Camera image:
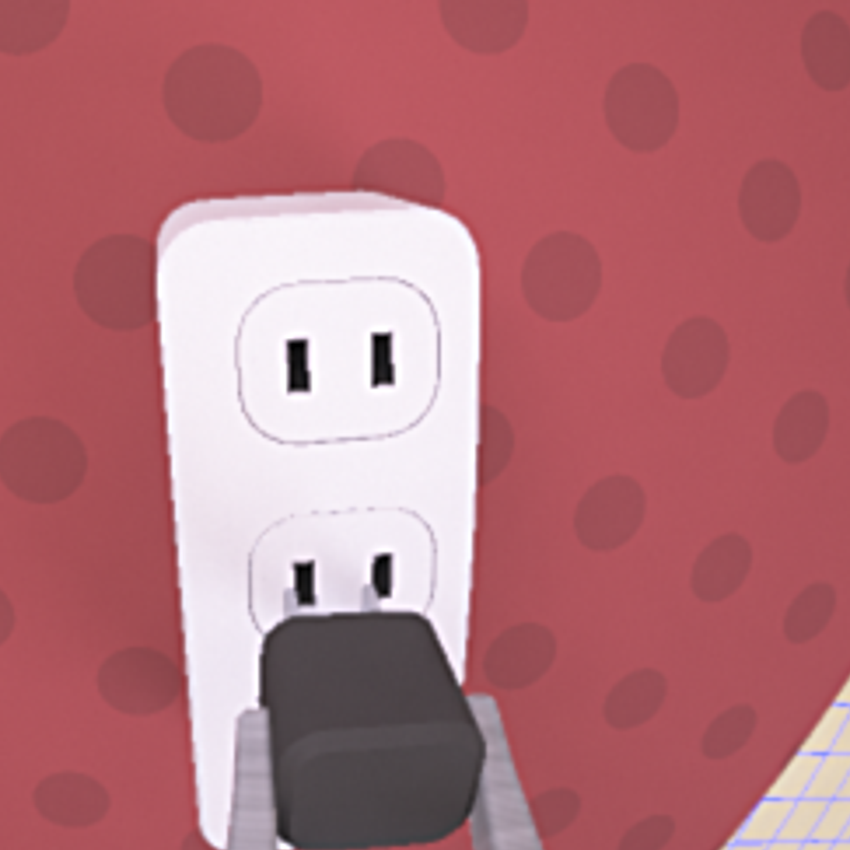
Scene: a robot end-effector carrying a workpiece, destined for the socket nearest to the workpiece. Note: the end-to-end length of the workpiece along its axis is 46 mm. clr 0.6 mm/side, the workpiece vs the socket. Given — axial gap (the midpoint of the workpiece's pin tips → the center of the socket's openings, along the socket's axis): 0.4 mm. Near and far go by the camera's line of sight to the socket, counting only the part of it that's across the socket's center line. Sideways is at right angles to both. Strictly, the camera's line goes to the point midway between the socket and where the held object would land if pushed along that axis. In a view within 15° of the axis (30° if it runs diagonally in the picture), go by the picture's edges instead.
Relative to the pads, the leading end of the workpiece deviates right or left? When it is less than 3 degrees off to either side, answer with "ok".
ok

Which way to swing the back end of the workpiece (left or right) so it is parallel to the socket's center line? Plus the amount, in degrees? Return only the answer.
right, 2 degrees

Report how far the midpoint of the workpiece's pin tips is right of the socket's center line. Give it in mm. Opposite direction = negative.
-3.7

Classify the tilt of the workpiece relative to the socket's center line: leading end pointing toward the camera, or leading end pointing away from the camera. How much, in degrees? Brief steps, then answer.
If it were straight, the workpiece would be seen about 31° from end-on
It's seen about 33° from end-on
Its back end leans 33 - 31 = 2° away from the camera, so its leading end points toward the camera
Final answer: toward, 2 degrees

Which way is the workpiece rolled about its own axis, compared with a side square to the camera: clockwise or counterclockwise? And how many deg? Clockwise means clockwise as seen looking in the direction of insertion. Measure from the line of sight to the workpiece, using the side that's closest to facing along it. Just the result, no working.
clockwise, 17 degrees
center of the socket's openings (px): (343, 580)
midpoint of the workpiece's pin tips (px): (327, 601)
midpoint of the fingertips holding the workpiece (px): (365, 711)
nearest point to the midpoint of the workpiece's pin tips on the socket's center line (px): (344, 581)
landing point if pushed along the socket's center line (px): (326, 600)
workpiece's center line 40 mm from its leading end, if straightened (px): (380, 754)
